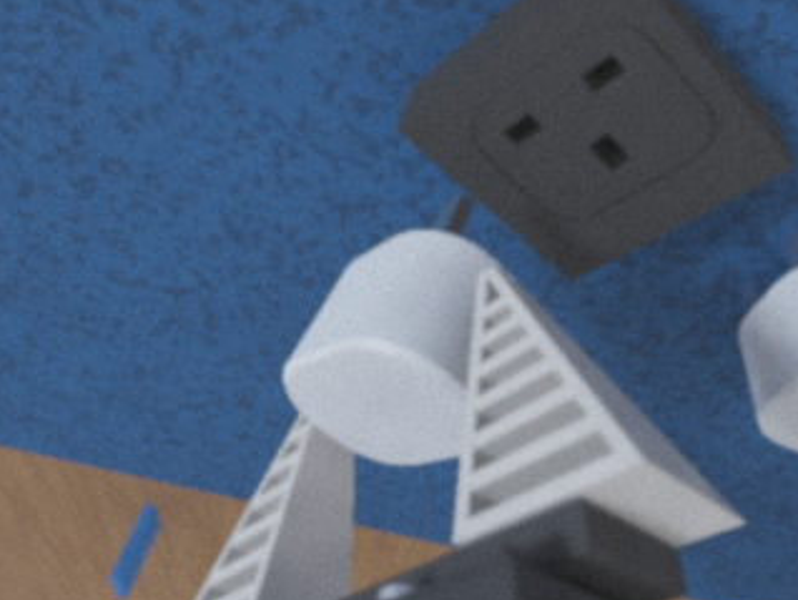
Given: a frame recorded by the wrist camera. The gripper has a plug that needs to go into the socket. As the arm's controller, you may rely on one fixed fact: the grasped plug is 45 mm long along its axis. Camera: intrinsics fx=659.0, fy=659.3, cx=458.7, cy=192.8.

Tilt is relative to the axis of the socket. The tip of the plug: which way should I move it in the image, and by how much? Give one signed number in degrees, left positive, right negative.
11°
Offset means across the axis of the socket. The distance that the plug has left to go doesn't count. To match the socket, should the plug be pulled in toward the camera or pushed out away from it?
Pulled in
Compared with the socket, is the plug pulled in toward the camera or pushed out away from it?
Pushed out
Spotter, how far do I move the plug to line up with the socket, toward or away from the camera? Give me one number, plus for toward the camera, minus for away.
+26.4 mm
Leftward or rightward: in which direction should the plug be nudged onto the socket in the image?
Rightward
